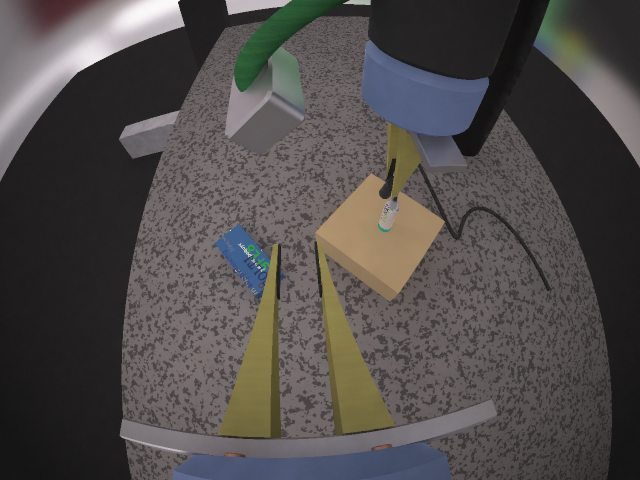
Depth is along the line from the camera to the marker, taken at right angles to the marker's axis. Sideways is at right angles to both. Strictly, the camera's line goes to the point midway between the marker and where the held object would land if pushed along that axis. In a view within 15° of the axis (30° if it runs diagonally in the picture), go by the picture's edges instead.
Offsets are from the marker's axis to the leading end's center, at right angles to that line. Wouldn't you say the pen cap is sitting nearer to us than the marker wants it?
Yes
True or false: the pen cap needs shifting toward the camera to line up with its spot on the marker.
False
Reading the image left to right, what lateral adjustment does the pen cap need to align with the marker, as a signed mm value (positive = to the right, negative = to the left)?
+11.1 mm
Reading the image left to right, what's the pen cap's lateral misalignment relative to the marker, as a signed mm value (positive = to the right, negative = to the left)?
-11.1 mm
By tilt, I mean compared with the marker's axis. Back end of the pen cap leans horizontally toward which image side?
Right
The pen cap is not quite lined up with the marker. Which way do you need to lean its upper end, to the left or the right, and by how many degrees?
To the left, 9°
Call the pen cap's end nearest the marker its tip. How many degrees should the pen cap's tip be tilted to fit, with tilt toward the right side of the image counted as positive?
9°
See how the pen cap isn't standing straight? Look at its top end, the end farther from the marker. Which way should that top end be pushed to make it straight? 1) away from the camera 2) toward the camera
1
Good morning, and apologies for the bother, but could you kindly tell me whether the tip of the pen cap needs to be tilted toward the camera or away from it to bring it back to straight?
Toward
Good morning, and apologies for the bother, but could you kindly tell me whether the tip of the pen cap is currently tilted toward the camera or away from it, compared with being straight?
Away
